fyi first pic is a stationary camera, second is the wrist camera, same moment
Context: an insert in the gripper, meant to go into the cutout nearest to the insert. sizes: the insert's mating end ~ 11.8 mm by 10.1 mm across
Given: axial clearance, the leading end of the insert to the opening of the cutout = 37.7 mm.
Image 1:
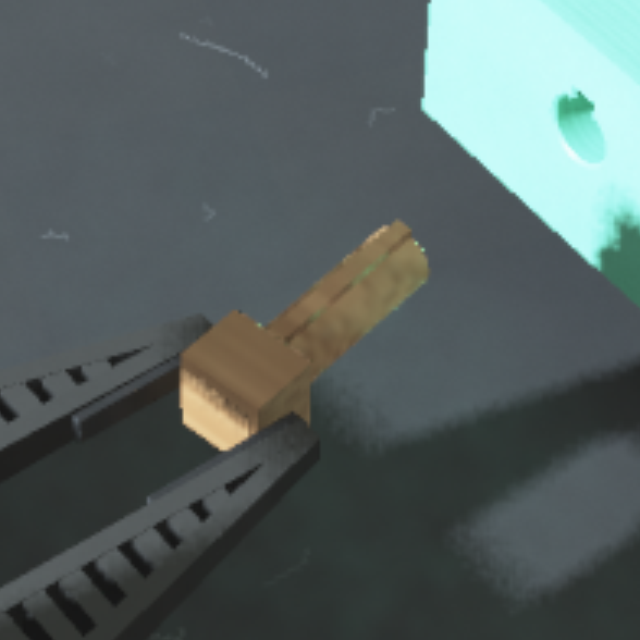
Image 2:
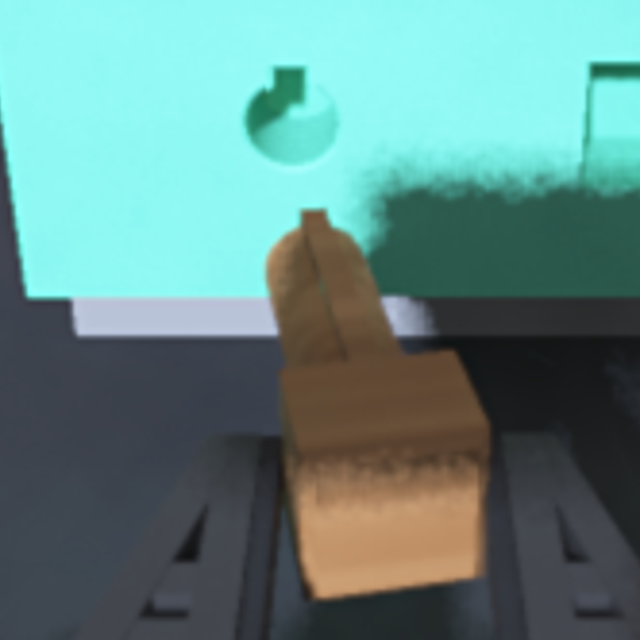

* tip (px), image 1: (403, 254)
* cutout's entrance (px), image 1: (578, 131)
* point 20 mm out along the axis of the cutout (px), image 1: (477, 189)
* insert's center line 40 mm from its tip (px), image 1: (216, 416)
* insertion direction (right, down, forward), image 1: [0.77, -0.47, 0.43]
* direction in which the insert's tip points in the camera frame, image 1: [0.63, -0.58, 0.52]
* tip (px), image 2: (313, 266)
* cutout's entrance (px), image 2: (291, 125)
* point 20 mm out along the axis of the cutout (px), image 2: (281, 198)
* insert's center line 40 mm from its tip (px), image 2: (396, 521)
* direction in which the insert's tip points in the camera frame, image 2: [-0.20, -0.47, 0.86]
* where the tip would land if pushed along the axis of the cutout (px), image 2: (326, 116)
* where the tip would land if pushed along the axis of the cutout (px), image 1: (598, 142)
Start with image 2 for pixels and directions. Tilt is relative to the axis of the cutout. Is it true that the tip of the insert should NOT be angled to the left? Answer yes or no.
yes
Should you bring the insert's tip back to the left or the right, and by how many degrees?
The right, 11°
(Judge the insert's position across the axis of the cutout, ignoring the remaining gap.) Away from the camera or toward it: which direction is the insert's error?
Toward the camera.
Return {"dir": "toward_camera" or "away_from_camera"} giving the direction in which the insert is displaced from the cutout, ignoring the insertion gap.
{"dir": "toward_camera"}
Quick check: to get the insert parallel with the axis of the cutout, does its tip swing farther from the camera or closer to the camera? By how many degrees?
closer, 2°
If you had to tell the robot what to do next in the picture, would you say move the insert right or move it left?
I'd say move it left.
